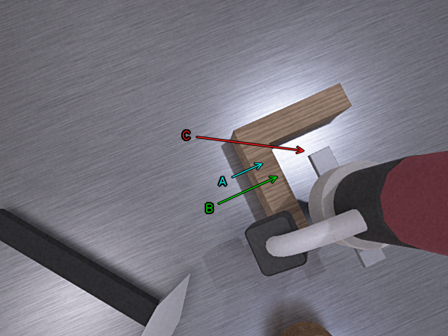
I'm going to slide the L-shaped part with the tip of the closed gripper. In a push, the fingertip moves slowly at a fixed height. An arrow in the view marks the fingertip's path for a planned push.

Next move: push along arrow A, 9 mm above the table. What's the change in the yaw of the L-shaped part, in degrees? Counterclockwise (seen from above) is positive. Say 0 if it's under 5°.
0
